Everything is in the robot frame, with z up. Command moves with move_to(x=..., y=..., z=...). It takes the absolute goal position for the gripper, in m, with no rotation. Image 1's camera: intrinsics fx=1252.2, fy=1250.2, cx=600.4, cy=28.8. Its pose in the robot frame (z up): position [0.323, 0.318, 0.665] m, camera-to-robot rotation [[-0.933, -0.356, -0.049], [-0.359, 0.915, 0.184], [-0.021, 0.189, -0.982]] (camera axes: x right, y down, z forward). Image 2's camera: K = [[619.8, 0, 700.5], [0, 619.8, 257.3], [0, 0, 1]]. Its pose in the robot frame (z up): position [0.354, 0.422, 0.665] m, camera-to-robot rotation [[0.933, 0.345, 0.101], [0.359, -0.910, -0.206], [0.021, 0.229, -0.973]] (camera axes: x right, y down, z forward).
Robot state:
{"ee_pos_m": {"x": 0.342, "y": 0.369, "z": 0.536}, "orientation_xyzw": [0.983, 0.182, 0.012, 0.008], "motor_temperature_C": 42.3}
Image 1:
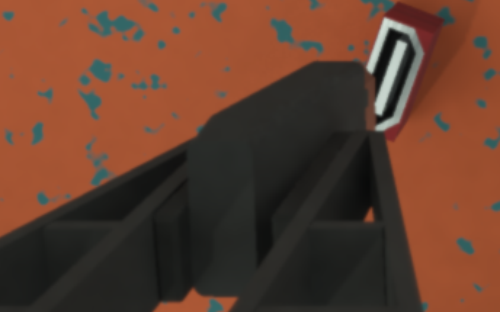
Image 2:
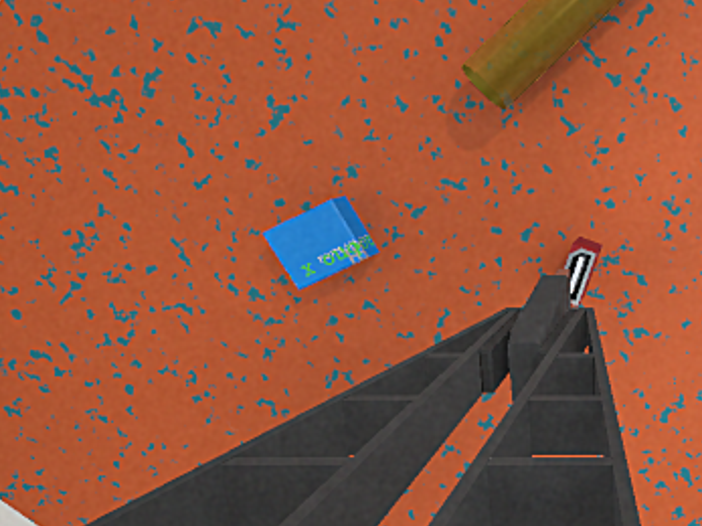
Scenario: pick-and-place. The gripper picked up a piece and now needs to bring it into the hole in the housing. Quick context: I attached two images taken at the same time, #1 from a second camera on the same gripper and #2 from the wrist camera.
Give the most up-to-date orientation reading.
[0.983, 0.182, 0.012, 0.008]
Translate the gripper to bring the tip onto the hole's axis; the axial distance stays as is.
move_to(x=0.342, y=0.369, z=0.536)
